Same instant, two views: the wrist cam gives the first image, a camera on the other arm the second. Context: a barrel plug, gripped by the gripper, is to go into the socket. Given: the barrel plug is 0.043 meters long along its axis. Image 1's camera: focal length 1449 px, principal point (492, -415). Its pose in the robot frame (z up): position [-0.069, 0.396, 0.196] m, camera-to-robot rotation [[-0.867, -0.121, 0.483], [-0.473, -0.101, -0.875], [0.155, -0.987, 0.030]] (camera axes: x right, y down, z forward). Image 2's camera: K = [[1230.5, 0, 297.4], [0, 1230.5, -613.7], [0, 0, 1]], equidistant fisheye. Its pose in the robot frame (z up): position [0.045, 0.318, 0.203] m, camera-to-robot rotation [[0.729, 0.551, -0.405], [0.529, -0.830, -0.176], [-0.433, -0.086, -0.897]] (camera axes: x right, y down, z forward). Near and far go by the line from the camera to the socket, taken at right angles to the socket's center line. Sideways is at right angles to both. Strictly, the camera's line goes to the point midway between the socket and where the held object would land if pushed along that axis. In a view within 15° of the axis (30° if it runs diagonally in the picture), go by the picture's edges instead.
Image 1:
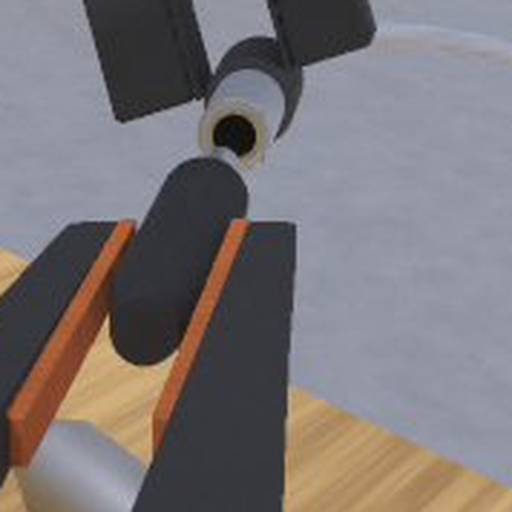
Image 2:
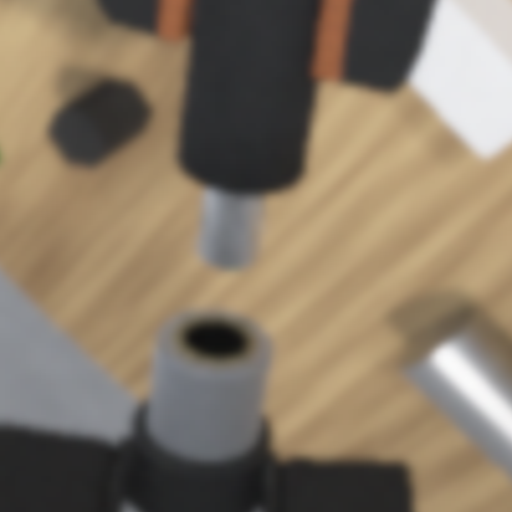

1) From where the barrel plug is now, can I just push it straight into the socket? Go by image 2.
Yes. It's lined up and straight, so push it straight in.

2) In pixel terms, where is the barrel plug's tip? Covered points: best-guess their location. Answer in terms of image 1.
(220, 164)

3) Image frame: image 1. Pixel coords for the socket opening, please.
(234, 136)

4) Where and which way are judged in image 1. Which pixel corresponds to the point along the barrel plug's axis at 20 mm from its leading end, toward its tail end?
(189, 233)

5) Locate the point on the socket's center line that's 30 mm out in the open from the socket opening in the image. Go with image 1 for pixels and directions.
(189, 231)

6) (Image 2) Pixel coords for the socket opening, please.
(215, 340)

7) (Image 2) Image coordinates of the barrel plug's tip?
(226, 259)

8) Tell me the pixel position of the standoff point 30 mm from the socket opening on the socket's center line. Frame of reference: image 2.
(252, 78)

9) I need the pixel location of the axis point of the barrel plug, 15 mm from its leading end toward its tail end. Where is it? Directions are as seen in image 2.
(246, 124)

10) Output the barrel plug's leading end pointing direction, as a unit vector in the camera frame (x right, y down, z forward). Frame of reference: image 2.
[-0.13, 0.99, -0.08]

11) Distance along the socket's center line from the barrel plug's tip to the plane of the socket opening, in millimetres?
10 mm

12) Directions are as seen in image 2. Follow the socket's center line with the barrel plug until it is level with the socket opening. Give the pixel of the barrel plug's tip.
(215, 340)

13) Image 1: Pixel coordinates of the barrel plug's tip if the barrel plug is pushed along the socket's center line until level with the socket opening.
(234, 135)
